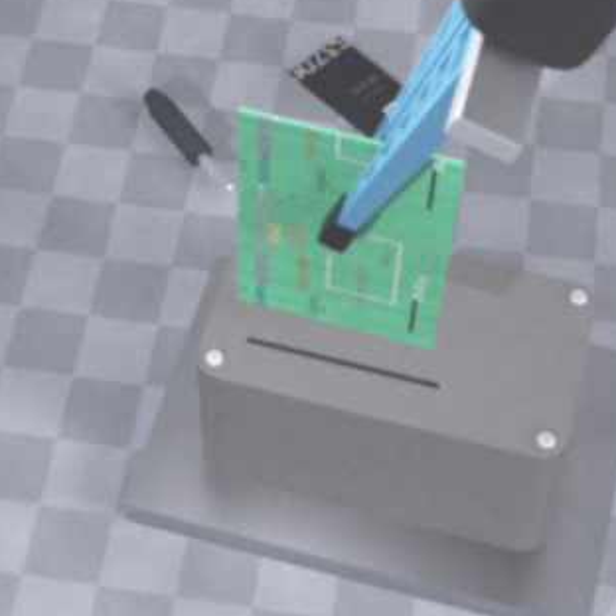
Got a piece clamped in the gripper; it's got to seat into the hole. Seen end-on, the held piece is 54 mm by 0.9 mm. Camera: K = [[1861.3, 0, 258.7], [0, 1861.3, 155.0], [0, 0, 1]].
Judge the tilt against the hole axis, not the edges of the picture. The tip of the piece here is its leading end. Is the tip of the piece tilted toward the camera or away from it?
away
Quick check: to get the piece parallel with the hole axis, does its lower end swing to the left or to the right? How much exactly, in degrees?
1.3 deg right
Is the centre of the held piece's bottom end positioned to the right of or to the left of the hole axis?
Left
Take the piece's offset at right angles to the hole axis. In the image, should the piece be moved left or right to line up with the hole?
Right
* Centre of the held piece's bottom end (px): [334, 322]
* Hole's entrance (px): [341, 362]
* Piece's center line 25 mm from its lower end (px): [338, 273]
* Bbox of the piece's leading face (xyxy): [242, 297, 427, 348]
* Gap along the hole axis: 18.8 mm
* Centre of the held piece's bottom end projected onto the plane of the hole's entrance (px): [333, 359]
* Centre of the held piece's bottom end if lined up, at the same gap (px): [343, 325]
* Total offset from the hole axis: 2.5 mm
